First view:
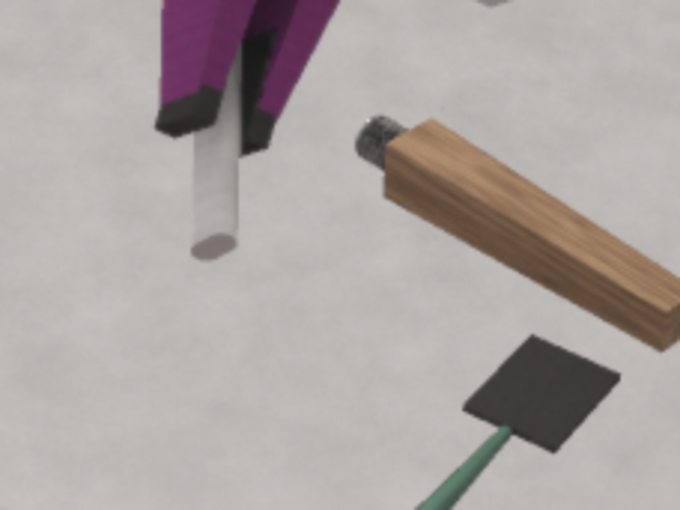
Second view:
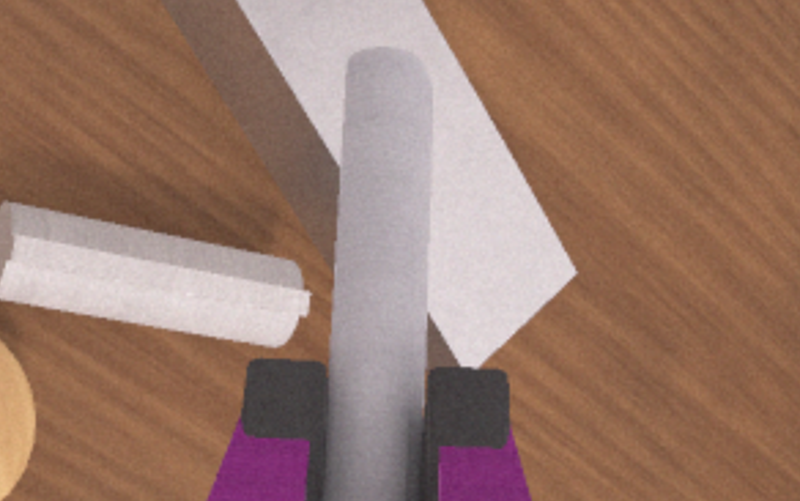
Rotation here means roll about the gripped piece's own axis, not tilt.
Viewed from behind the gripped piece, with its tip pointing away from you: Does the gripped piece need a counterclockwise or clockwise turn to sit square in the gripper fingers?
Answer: Clockwise
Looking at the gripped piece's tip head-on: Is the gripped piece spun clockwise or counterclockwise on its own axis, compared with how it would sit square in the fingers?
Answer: Clockwise
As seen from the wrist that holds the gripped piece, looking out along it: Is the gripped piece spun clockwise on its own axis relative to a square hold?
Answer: No
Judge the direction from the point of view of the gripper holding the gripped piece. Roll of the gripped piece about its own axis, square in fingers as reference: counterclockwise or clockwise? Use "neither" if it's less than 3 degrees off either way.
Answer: Counterclockwise
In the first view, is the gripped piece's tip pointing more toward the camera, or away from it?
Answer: Toward
